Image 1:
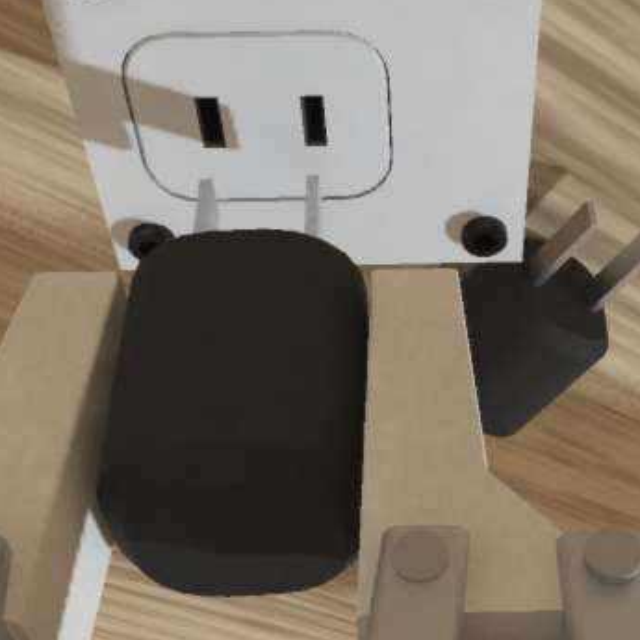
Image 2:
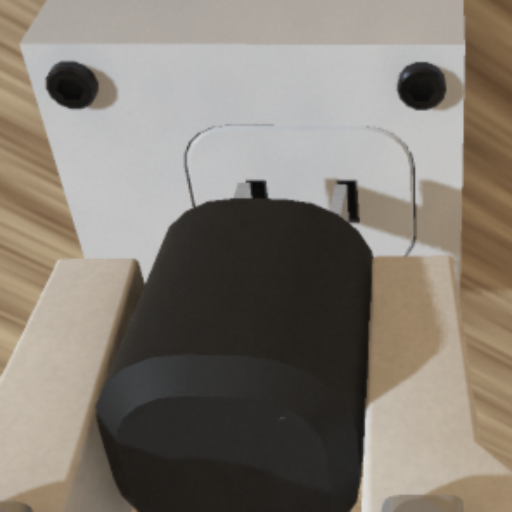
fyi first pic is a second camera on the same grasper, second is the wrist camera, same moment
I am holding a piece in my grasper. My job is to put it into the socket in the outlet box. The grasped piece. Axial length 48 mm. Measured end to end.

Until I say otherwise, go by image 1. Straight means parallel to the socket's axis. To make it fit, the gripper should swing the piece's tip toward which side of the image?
Right
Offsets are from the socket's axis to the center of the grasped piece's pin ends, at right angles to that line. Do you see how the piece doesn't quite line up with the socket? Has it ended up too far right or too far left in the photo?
It's ended up too far right.
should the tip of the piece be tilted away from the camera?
yes
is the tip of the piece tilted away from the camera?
no
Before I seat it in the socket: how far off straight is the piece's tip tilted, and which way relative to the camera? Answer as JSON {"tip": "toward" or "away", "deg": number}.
{"tip": "toward", "deg": 3}
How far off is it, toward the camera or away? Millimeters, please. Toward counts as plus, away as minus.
-5 mm
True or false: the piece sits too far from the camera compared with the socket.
True
